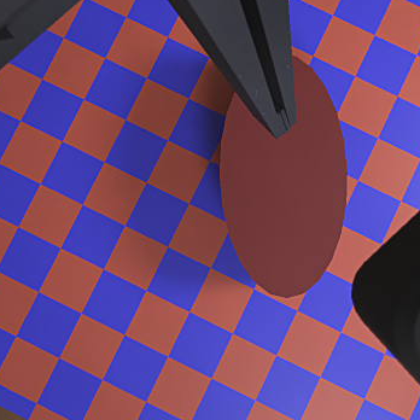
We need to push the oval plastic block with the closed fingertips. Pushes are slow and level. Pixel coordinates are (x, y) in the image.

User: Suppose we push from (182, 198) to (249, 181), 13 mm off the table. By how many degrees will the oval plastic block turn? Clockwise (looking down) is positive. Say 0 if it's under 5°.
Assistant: 0
